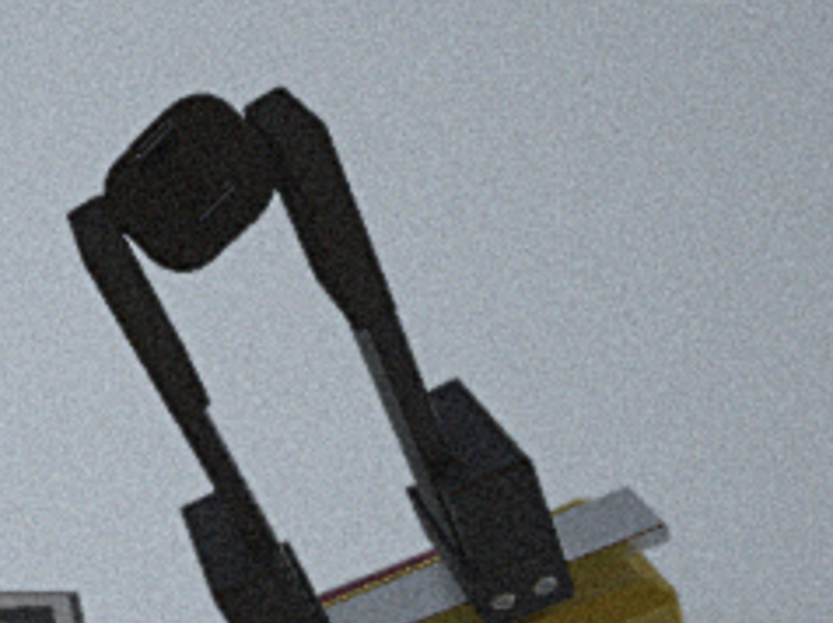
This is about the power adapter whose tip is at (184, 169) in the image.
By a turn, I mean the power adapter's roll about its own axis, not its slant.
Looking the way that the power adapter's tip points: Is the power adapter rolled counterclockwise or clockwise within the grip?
Clockwise

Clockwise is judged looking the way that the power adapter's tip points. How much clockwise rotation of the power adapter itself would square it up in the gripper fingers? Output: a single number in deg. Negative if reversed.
-14.6

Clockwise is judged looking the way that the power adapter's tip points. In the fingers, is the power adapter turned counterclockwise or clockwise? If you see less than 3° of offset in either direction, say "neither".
Clockwise

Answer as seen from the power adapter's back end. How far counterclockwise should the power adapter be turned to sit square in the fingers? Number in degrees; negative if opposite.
14.6
